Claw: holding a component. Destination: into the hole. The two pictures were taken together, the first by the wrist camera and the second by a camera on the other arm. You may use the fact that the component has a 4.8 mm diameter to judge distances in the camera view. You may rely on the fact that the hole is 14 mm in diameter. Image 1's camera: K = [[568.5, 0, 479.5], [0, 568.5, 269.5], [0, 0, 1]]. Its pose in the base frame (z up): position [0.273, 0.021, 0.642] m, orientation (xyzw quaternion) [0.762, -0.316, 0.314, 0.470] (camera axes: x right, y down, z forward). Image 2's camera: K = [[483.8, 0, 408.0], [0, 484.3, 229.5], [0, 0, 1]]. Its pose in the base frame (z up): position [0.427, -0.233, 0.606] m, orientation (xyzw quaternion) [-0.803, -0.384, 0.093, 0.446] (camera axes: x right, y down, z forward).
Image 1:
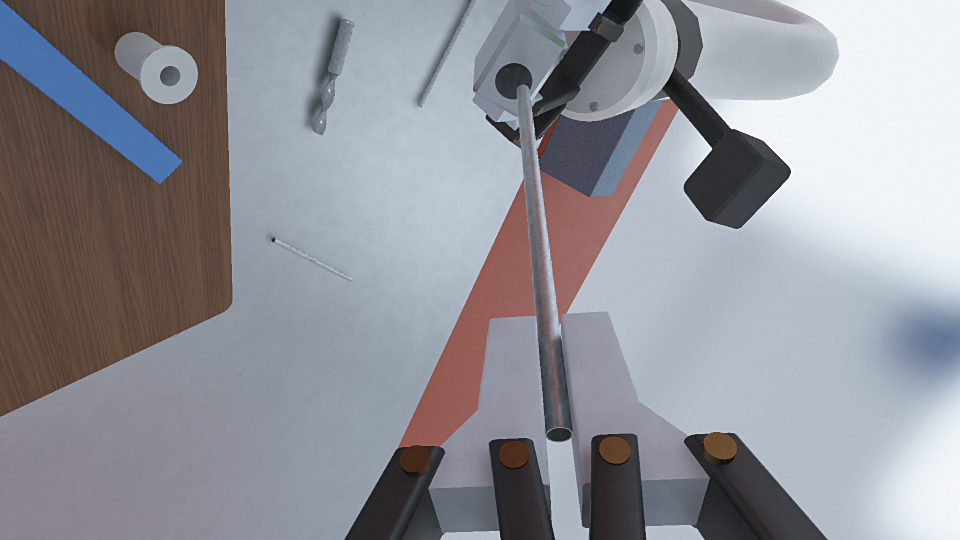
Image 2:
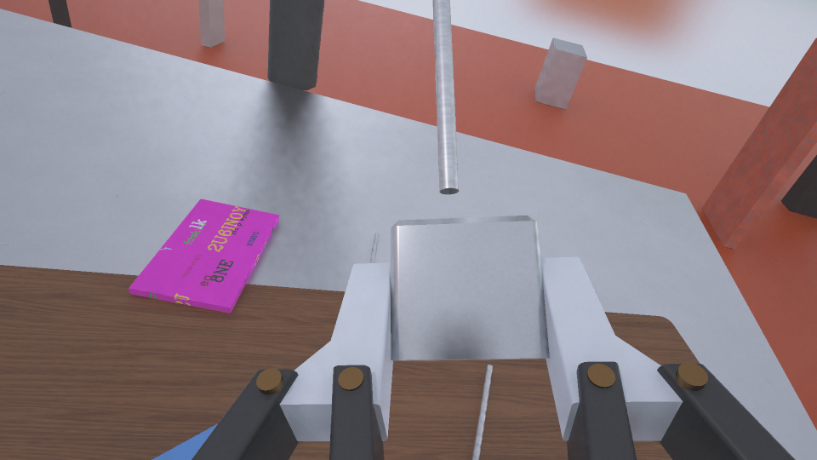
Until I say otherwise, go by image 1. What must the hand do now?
It's lined up and straight, so push it straight in.
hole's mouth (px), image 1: (513, 81)
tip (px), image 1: (522, 91)
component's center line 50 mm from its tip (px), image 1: (530, 162)
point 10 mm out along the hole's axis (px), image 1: (514, 92)
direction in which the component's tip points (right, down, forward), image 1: [0.01, -0.66, 0.75]
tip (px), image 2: (449, 191)
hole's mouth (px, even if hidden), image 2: (443, 228)
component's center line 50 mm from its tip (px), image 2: (442, 18)
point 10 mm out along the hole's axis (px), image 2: (442, 190)
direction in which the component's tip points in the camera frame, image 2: [0.02, 0.96, -0.26]
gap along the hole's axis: 9 mm
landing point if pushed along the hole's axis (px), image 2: (450, 225)
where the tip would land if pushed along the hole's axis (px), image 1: (521, 81)
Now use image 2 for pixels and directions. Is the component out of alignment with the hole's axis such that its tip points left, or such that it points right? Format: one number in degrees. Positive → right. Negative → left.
0.1
